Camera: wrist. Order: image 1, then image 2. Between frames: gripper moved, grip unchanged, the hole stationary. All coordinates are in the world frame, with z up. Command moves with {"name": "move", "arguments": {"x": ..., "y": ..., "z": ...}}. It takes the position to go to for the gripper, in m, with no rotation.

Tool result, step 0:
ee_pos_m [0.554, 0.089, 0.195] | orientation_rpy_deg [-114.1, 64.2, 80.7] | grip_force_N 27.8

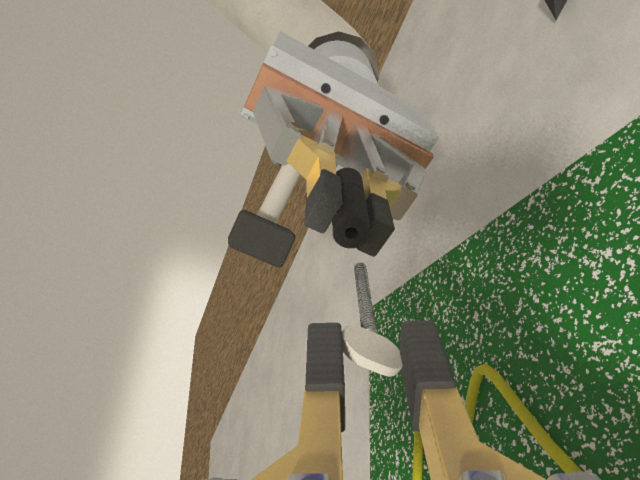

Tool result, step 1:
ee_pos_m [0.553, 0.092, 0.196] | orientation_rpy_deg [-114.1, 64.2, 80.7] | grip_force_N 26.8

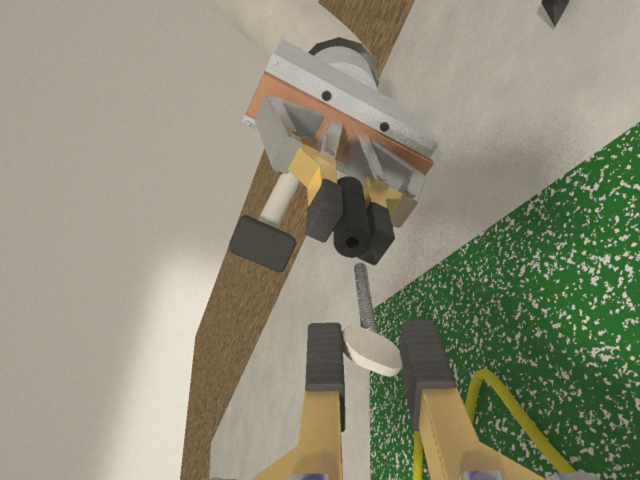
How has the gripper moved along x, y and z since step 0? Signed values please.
[-0.001, 0.003, 0.001]

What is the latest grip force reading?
26.8 N
